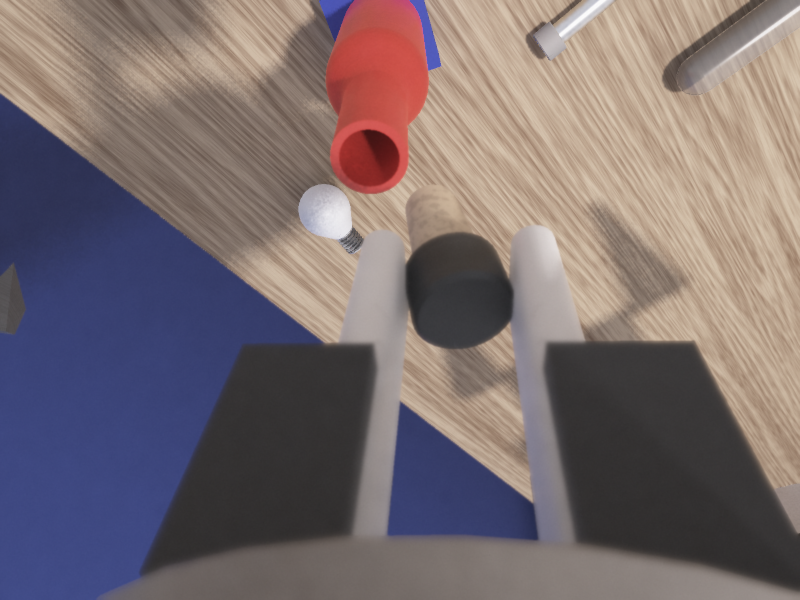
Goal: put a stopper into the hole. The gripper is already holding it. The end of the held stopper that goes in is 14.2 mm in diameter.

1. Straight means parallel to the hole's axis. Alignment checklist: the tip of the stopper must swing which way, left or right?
right
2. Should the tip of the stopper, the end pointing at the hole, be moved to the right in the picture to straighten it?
Yes
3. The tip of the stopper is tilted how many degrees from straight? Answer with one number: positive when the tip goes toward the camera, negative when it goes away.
+2°
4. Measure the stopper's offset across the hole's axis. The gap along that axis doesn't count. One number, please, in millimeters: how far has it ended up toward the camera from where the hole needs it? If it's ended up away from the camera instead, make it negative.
-9.0 mm
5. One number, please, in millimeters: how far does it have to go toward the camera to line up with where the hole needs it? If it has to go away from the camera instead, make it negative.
+9.0 mm
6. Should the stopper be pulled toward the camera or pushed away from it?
pulled
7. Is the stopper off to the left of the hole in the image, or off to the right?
It's off to the right.
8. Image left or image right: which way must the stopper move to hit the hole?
Image left
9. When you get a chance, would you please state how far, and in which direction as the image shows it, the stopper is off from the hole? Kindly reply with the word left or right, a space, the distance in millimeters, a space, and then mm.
right 14.7 mm
